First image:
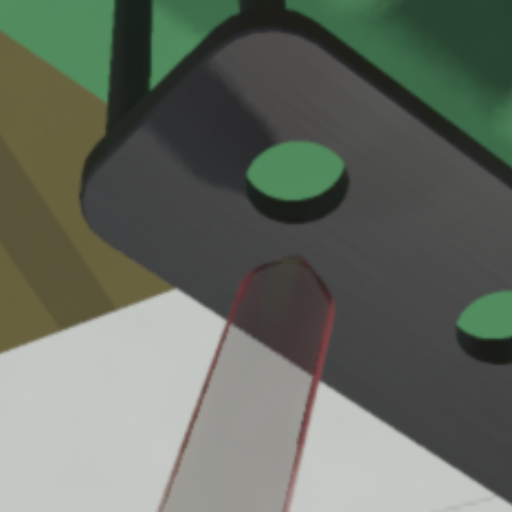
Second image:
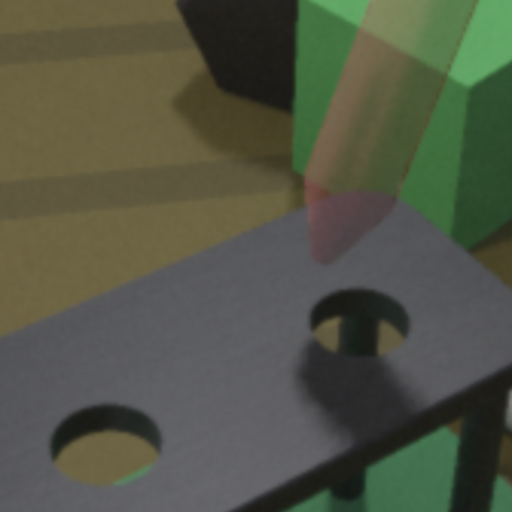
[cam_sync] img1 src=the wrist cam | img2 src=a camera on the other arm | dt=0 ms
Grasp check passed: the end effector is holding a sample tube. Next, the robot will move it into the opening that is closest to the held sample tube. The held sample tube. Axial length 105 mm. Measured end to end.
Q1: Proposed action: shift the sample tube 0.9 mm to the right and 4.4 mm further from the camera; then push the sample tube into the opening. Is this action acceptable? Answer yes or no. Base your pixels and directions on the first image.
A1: No. That move goes the wrong way. Tilt the sample tube's back end 11 degrees to the right and 15 degrees further from the camera, pivoting on its tip. Move the sample tube 0.9 mm to the right and 4.4 mm nearer to the camera. Then guide it straight in.
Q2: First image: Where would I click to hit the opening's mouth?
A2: (297, 183)
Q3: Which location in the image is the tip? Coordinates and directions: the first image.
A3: (297, 265)
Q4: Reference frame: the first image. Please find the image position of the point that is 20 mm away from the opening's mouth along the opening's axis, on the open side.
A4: (312, 320)
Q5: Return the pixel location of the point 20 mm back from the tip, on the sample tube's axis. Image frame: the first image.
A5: (266, 370)
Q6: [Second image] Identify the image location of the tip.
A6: (322, 259)
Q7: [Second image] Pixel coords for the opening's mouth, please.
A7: (359, 321)
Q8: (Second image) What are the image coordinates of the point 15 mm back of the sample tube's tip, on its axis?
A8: (370, 136)
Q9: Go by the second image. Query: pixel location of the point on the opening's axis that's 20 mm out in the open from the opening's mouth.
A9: (371, 173)
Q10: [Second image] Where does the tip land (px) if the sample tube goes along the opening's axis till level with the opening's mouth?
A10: (319, 312)
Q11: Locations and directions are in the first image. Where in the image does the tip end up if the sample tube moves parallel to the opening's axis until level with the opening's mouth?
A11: (292, 217)
